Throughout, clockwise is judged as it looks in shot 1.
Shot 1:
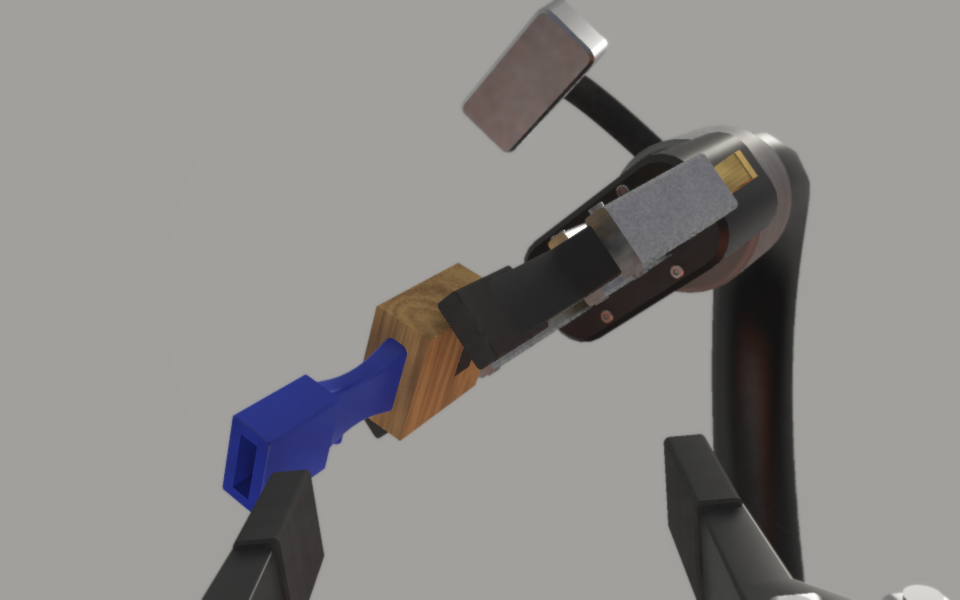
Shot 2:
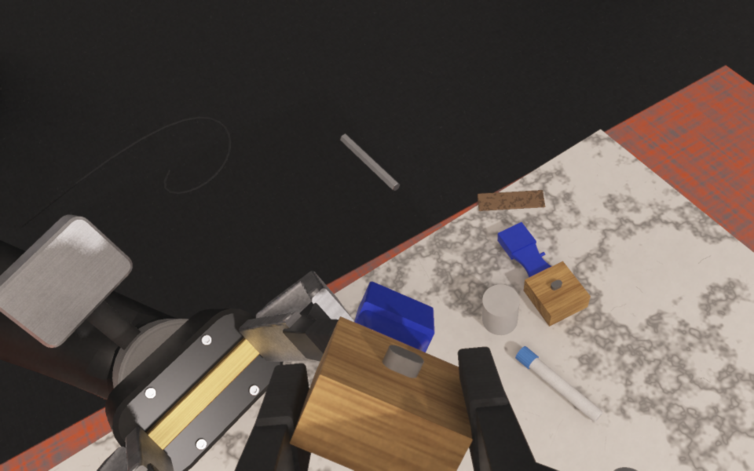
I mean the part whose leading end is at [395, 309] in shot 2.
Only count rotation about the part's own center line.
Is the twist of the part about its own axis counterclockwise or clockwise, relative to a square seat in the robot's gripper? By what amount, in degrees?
Counterclockwise, 29°
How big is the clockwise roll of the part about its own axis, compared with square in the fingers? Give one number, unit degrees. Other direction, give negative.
-29
